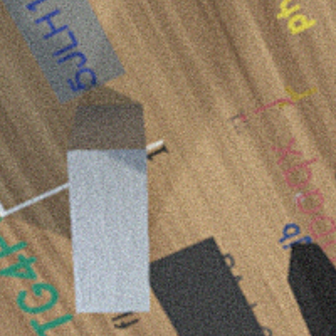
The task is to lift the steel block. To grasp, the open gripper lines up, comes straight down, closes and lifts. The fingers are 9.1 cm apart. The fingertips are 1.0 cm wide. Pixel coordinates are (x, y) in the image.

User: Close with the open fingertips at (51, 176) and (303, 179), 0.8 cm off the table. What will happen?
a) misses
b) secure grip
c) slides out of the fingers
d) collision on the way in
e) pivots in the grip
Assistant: b
